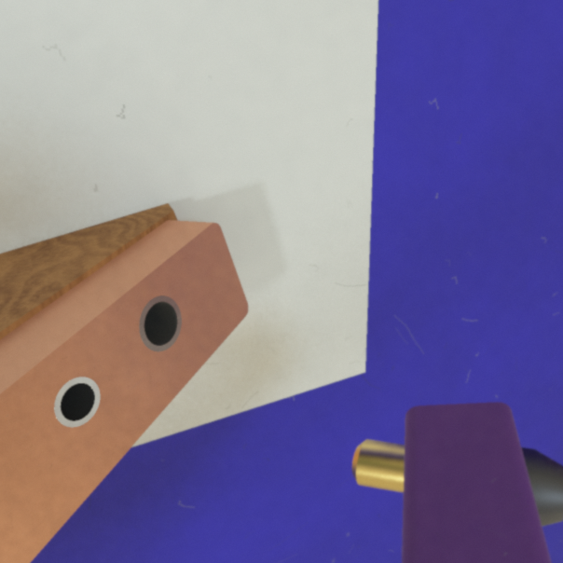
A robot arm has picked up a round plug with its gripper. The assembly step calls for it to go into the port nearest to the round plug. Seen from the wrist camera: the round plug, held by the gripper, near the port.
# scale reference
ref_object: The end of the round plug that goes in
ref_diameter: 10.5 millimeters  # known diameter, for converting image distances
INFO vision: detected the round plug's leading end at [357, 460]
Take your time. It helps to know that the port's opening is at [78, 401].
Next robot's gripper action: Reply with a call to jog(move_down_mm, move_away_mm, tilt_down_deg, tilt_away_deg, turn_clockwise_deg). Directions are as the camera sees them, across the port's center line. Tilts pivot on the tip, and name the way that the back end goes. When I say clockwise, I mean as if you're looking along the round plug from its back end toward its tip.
jog(-2.0, 2.0, 1, -3, 0)

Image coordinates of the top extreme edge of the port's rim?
[84, 383]

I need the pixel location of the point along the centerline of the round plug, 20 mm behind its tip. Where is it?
[442, 474]

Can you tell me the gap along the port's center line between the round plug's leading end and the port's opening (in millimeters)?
86.1

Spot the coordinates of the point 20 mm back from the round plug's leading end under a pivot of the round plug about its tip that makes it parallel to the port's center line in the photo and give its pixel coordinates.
[441, 476]

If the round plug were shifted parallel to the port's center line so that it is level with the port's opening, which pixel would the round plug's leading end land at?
[69, 407]
